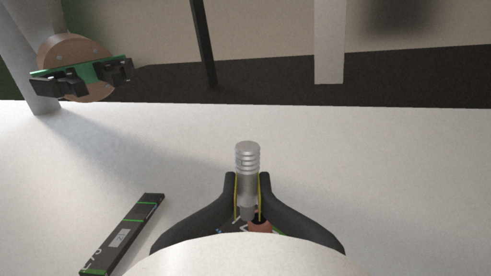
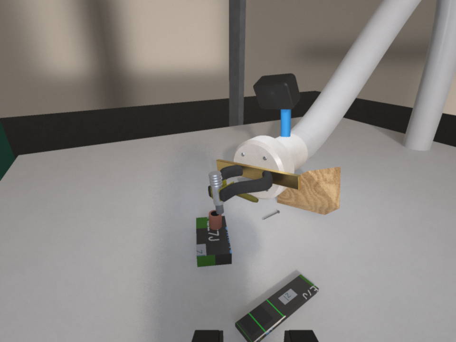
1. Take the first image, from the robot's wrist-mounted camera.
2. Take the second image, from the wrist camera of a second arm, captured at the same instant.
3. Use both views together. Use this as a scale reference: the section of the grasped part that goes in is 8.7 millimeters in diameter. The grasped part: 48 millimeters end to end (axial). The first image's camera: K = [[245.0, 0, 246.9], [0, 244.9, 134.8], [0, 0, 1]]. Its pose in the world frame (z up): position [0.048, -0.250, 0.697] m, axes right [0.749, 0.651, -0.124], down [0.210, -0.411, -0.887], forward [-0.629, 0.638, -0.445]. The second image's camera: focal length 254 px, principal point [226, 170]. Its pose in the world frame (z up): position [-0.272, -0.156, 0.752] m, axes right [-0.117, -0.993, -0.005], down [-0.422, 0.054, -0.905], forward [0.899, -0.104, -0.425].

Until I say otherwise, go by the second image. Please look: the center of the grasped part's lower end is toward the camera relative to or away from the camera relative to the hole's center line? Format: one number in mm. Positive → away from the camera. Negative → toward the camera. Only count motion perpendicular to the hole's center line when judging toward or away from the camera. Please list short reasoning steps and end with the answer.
The second image: tip at [220, 212], hole at [215, 213]
The first image: tip at [247, 216], hole at [258, 218]
Let g be the gap along the axis, d the offset away from the second image's camera, and s the offset to the right in the second image
s ≈ 5.7 mm
In the second image it looks 1.0 mm out along the axis: 0.82 g + 0.57 d - 0.01 s = 1.0
In the first image it looks 2.0 mm out along the axis: 0.7 g - 0.53 d - 0.47 s = 2.0
Solving: g = 3.9 mm, d = -3.7 mm
So: -3.7

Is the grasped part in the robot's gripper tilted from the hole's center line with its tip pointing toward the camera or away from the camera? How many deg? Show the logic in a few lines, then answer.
Tip at [220, 212]
30 mm back along its center line: [216, 188]
If it were straight, that would be at [219, 189]
The difference has a component of 1.0 px away from the camera
At about 0.46 px/mm, that's 1.0 / 0.46 = 2.2 mm
Its tail end leans asin(2.2 / 30) = 4° that way, so its tip points toward the camera
So: toward, 4°

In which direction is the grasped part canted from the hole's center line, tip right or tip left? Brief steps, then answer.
Tip at [220, 212]
30 mm back along its center line: [216, 188]
If it were straight, that would be at [219, 189]
The difference has a component of 2.9 px left
At about 0.93 px/mm, that's 2.9 / 0.93 = 3.1 mm
Its tail end leans asin(3.1 / 30) = 6° that way, so its tip points right
So: right
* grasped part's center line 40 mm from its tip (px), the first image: [247, 159]
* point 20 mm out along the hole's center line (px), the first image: [255, 192]
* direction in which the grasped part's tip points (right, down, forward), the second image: [0.11, 0.93, 0.36]
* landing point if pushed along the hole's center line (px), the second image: [220, 215]
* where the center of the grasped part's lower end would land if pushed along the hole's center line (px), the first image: [248, 220]
